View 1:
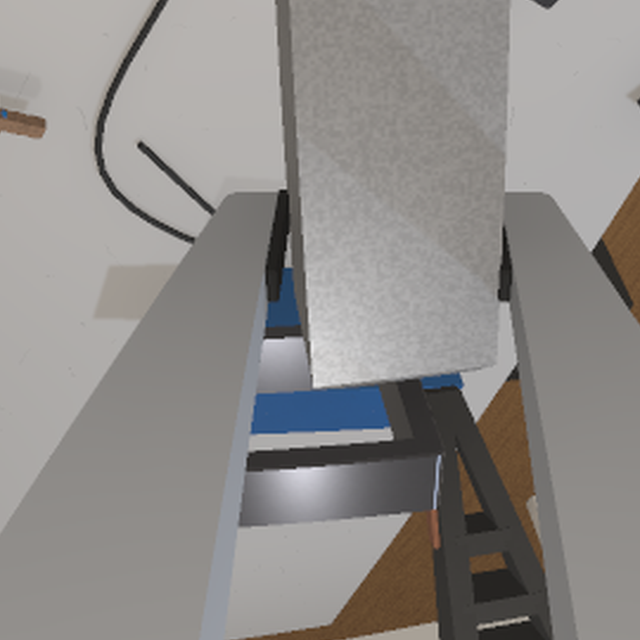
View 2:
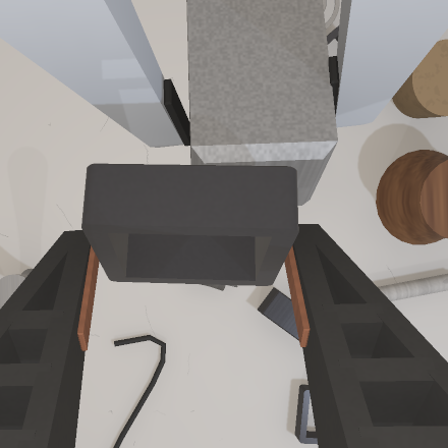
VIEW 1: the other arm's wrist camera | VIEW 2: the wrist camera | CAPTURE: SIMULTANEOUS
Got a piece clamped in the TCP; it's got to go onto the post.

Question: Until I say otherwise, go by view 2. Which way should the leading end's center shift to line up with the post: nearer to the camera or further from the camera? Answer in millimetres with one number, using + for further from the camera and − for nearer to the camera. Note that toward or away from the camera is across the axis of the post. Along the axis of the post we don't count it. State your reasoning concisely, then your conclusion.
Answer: View 2: leading end at (191, 205), post at (257, 186)
View 1: leading end at (307, 388), post at (389, 337)
Let g be the gap along the axis, d the offset away from view 2's camera, and s the offset to the right in view 2
s ≈ -11.2 mm
In view 2 it looks 2.3 mm out along the axis: 0.91 g + 0.41 d + 0.03 s = 2.3
In view 1 it looks 6.4 mm out along the axis: 0.82 g - 0.57 d - 0.06 s = 6.4
Solving: g = 4.5 mm, d = -3.6 mm
Answer: 3.6
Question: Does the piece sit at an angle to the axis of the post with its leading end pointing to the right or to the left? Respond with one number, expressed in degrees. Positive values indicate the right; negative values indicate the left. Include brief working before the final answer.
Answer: Leading end at (191, 205)
10 mm back along its center line: (189, 262)
If it were straight, that would be at (192, 262)
The difference has a component of 3.3 px to the left
At about 6.21 px/mm, that's 3.3 / 6.21 = 0.5 mm
Its rear end leans asin(0.5 / 10) = 3° that way, so its leading end points to the right
Answer: 3
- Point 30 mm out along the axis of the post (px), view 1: (392, 502)
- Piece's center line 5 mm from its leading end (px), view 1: (307, 418)
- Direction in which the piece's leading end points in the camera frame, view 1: [0.04, -0.91, -0.42]
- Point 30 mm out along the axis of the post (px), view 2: (268, 361)
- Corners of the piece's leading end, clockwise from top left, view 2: (85, 162), (298, 165), (271, 238), (113, 234)
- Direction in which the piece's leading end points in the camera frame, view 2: [0.05, -0.96, 0.29]
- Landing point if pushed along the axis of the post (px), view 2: (190, 181)
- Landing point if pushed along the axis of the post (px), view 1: (304, 360)
